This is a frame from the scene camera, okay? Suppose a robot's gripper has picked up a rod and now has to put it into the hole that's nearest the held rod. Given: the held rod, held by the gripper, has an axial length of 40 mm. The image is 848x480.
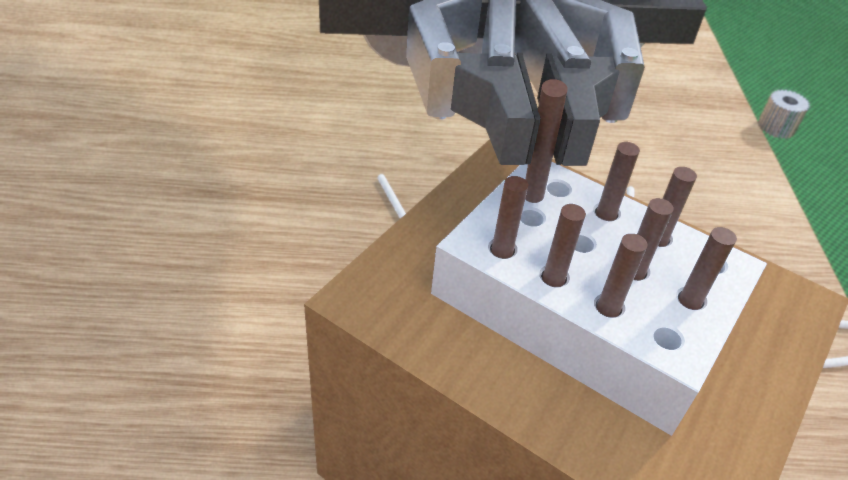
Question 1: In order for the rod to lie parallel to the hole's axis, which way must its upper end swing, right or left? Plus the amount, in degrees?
right, 1 degree

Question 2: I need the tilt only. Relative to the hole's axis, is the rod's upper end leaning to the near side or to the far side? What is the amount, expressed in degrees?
near side, 9 degrees

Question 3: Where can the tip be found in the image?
[533, 194]

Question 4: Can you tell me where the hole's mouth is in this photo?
[531, 216]

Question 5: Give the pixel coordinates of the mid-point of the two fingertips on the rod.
[548, 142]

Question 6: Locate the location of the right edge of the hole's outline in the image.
[543, 219]

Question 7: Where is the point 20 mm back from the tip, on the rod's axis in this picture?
[543, 146]

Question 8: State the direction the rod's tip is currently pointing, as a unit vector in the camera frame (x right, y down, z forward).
[0.00, 0.58, 0.82]

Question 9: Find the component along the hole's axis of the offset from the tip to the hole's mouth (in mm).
8.3 mm

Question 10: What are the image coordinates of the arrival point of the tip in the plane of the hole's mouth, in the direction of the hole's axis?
[528, 215]
